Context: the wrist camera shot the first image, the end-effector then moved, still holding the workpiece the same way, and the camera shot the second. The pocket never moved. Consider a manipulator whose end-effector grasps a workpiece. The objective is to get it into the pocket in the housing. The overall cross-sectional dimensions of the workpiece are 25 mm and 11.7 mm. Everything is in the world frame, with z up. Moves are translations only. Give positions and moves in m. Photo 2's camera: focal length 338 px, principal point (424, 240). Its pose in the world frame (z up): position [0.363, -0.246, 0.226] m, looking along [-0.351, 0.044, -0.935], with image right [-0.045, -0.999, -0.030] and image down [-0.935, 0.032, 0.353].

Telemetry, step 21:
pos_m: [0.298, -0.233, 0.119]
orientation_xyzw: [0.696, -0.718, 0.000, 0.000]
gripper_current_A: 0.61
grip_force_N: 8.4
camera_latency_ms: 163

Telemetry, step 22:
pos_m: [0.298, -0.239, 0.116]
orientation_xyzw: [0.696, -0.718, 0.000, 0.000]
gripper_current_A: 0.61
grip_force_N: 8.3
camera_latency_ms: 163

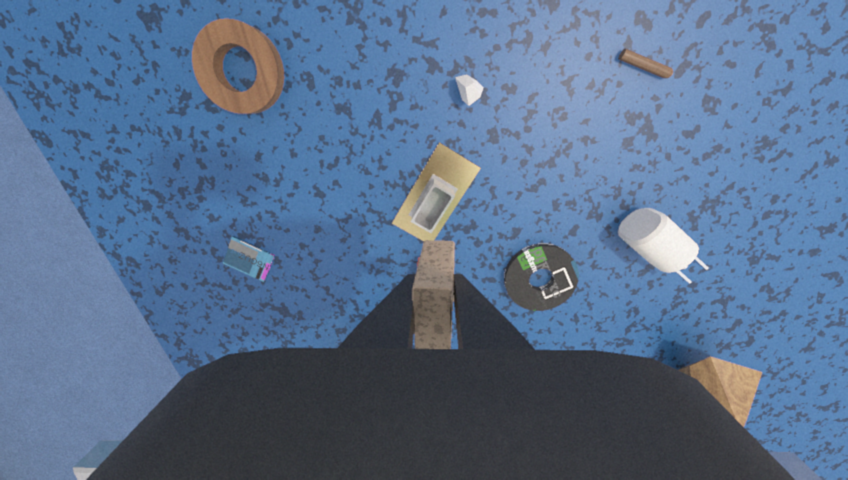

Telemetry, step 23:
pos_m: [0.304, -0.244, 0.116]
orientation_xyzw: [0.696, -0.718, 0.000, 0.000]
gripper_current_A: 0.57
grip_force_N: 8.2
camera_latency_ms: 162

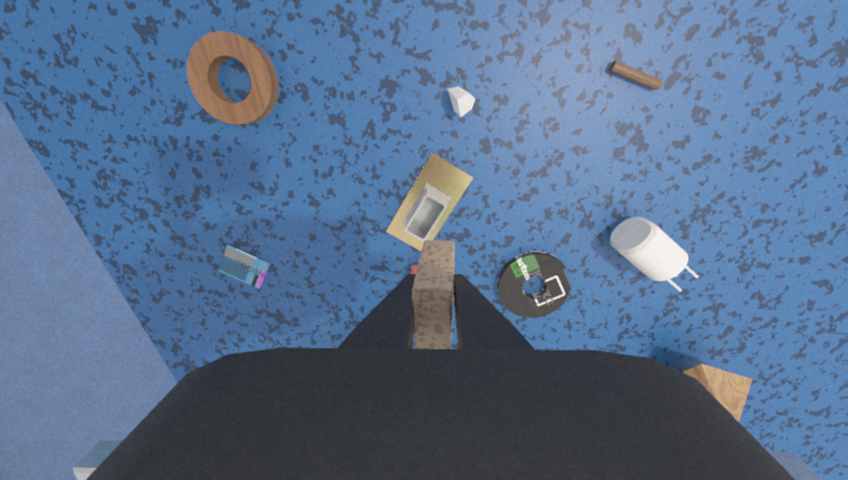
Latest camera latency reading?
162 ms
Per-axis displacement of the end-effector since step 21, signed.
[0.006, -0.011, -0.003]
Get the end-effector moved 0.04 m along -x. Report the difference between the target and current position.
[-0.040, 0.000, 0.000]
